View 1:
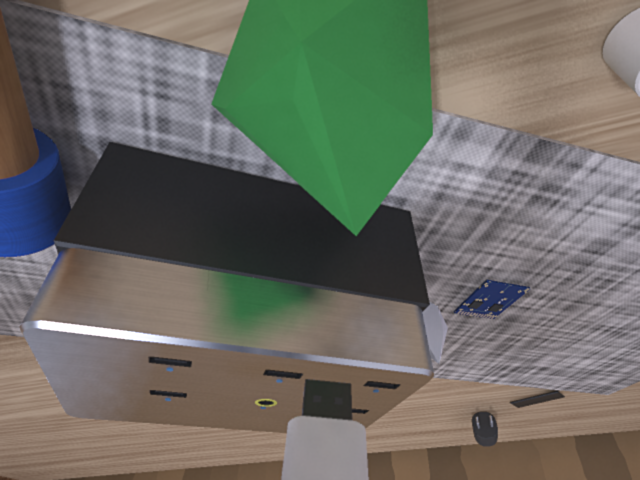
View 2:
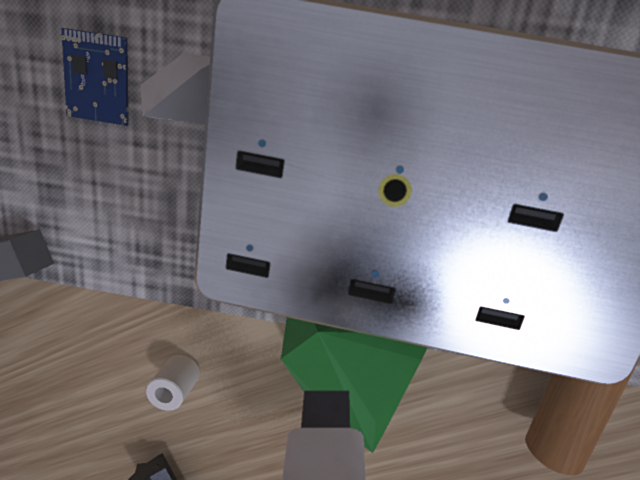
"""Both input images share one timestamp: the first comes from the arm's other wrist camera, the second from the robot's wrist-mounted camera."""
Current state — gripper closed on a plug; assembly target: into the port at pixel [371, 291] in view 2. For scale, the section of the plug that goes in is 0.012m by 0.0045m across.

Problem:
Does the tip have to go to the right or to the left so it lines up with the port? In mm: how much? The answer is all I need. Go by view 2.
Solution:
right, 8.8 mm
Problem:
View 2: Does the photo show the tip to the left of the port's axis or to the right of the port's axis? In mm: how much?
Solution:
left, 8.8 mm
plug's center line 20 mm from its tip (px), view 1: [325, 463]
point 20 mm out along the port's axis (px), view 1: [279, 441]
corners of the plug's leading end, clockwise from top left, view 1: [305, 378], [351, 382], [349, 393], [303, 389]
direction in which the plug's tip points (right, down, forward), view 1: [0.03, -0.55, 0.83]
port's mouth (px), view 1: [283, 374]
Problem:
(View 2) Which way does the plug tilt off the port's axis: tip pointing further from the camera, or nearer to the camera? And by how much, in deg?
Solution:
nearer, 15 deg
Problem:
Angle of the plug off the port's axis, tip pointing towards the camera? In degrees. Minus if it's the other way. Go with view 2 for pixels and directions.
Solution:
15
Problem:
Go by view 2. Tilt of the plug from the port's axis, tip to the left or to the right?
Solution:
left
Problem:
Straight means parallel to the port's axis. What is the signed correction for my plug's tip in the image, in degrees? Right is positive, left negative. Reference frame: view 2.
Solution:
6°
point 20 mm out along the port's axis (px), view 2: [370, 328]
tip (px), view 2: [327, 395]
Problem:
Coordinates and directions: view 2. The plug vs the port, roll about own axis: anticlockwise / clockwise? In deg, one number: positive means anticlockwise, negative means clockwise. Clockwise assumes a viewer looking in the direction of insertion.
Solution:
12
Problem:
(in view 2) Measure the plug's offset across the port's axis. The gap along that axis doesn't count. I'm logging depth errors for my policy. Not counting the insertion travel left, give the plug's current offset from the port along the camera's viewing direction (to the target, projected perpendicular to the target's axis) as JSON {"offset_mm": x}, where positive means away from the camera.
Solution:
{"offset_mm": 25.8}
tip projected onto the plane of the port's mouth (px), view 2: [331, 366]
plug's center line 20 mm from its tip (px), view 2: [324, 472]
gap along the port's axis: 12.6 mm
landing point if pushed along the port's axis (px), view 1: [326, 341]
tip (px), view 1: [327, 385]
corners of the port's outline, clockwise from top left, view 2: [350, 278], [396, 287], [392, 304], [347, 295]
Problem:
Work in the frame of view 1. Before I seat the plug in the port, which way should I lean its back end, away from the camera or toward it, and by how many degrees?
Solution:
Away from the camera, by 16 degrees.
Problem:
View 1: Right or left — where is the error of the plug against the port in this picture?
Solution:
Right
